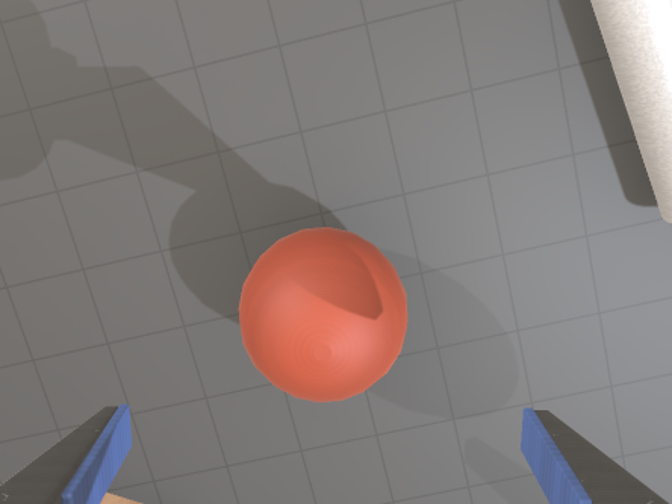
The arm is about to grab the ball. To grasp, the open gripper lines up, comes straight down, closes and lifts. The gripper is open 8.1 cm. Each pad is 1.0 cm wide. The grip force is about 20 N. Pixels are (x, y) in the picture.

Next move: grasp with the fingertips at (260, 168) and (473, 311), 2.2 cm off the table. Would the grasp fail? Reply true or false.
true
